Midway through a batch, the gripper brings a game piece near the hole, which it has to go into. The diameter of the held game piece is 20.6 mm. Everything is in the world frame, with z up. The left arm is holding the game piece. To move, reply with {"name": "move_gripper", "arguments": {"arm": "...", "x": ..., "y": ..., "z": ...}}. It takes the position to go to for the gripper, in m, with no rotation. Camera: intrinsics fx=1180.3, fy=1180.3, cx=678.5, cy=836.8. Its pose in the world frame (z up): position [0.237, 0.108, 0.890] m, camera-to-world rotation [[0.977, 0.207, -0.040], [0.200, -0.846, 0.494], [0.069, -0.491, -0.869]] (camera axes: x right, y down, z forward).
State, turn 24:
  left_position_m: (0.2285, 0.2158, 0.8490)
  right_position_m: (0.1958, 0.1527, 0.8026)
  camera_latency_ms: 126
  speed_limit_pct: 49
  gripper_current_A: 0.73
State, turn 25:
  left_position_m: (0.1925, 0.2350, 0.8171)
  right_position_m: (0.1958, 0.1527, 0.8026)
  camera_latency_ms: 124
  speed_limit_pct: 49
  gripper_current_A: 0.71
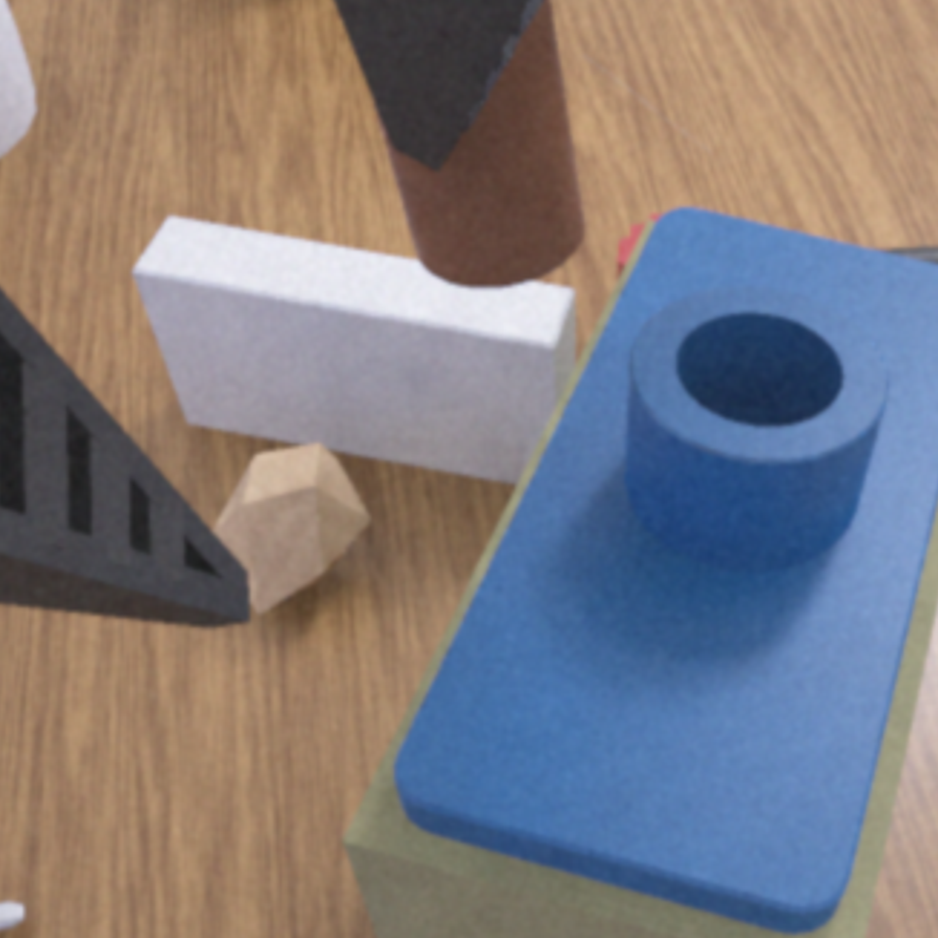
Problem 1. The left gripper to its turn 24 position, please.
{"name": "move_gripper", "arguments": {"arm": "left", "x": 0.2285, "y": 0.2158, "z": 0.8490}}
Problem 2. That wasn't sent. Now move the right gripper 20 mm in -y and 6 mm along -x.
{"name": "move_gripper", "arguments": {"arm": "right", "x": 0.1898, "y": 0.1327, "z": 0.8026}}
